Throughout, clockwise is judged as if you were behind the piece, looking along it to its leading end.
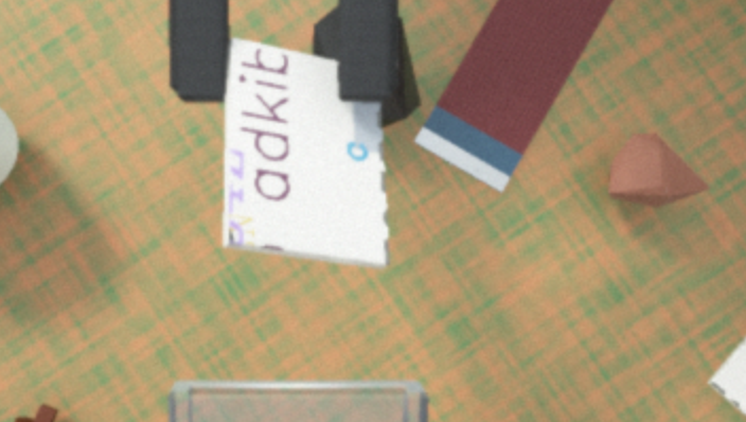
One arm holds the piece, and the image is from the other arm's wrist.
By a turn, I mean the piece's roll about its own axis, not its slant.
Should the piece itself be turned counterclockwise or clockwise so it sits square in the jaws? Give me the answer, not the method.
Clockwise
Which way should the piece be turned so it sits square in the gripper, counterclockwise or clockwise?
Clockwise
